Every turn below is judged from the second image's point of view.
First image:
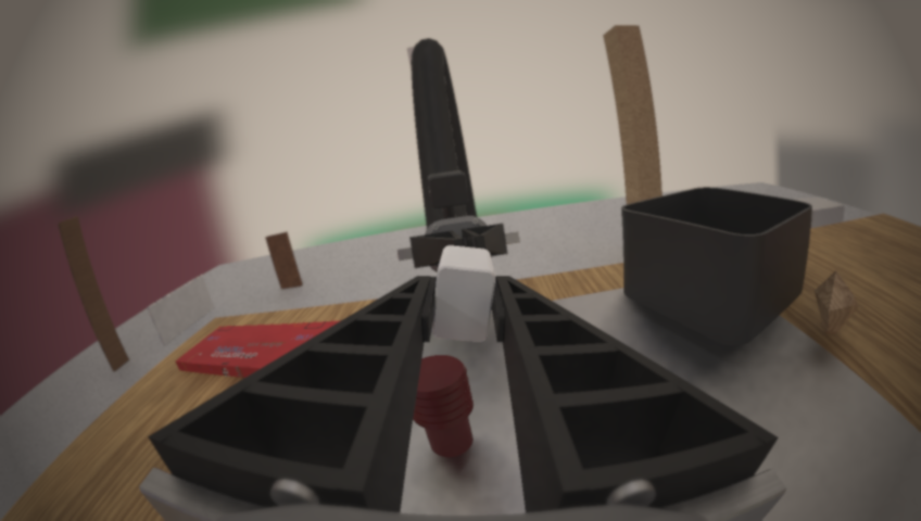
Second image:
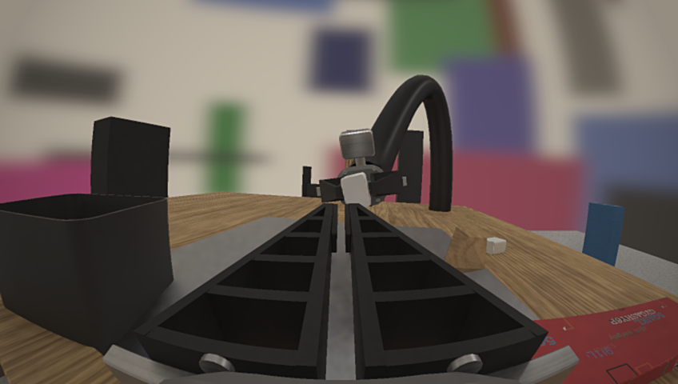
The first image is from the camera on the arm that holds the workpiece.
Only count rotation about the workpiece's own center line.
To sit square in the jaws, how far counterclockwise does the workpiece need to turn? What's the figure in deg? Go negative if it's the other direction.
-6
